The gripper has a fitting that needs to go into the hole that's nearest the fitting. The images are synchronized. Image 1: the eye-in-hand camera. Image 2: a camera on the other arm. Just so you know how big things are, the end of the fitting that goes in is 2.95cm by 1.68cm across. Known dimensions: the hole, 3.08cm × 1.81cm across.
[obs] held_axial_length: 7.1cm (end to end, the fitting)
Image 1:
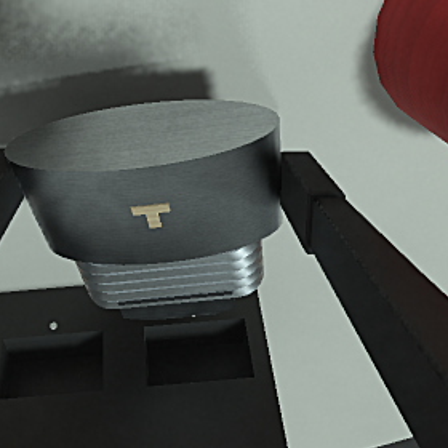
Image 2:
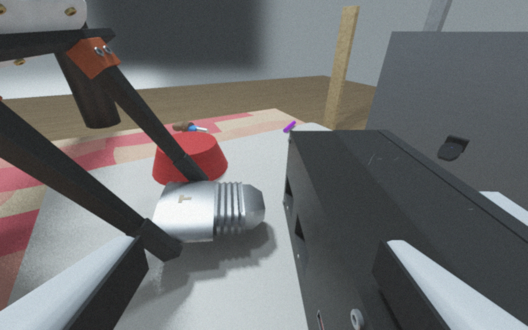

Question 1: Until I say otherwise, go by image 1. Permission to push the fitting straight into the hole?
No. Tilt the fitting's tail end 5° right and 3° farther from the camera, pivoting on its tip. Roll it 2° counterclockwise, as seen from its tail end. Shift the fitting 3.6 mm right and 5.5 mm closer to the camera. Then slide it straight in.
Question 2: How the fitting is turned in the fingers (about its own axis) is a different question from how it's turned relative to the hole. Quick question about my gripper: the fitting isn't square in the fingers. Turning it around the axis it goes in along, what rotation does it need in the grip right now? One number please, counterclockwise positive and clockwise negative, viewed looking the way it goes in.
-2°
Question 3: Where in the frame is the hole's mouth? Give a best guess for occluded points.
(197, 351)
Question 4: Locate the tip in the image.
(181, 299)
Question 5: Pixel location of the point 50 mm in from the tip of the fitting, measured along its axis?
(154, 194)
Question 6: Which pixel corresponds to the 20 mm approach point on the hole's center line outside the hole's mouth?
(195, 315)
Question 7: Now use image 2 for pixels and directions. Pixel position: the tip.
(263, 205)
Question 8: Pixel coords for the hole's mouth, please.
(289, 195)
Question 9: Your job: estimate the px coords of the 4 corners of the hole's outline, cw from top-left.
(286, 174), (293, 199), (291, 219), (285, 192)
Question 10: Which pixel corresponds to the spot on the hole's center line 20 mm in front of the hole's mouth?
(262, 196)
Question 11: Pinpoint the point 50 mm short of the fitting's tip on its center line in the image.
(192, 208)
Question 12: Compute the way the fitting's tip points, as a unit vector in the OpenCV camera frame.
[0.99, -0.01, 0.16]
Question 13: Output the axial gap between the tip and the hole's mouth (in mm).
19.4 mm
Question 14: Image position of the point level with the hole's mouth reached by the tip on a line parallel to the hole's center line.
(289, 204)
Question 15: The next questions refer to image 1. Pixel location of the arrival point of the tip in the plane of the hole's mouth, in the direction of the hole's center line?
(184, 334)
